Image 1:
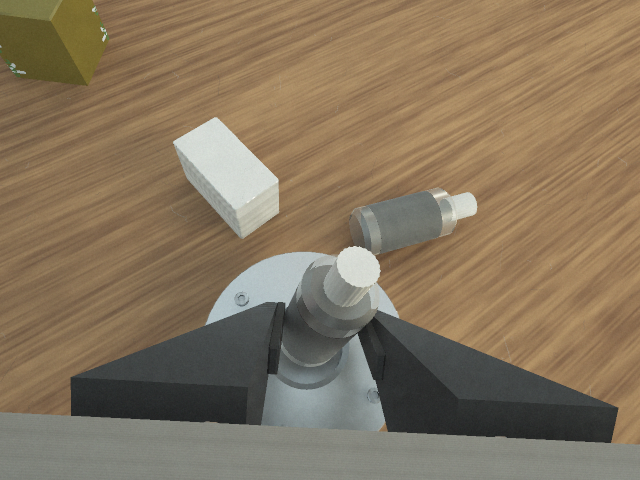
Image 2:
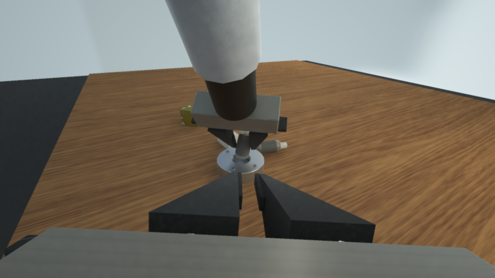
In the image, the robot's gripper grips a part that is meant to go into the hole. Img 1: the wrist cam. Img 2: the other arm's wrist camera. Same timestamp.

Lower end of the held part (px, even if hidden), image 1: x=307, y=336
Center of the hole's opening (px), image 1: x=306, y=344
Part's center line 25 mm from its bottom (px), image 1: x=326, y=311
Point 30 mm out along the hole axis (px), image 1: x=312, y=323
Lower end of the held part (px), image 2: x=241, y=156
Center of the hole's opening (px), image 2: x=241, y=158
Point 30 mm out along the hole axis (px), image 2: x=241, y=141
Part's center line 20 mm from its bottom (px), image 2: x=243, y=144
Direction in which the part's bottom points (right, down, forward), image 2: [-0.20, 0.89, 0.41]
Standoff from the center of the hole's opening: 1.8 mm
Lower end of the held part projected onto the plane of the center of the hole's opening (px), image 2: x=241, y=157
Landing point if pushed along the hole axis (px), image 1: x=307, y=337
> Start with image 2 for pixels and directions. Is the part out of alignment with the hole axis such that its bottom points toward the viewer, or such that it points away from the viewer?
Toward
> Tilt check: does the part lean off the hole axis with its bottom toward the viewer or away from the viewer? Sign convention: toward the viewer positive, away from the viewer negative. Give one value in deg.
4
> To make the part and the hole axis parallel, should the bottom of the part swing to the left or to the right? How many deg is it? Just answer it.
10° right
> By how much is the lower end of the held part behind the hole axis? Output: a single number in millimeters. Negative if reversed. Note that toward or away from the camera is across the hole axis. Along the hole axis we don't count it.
2.1
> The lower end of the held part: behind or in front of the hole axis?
Behind
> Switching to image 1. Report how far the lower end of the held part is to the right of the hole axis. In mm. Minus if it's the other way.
0.1
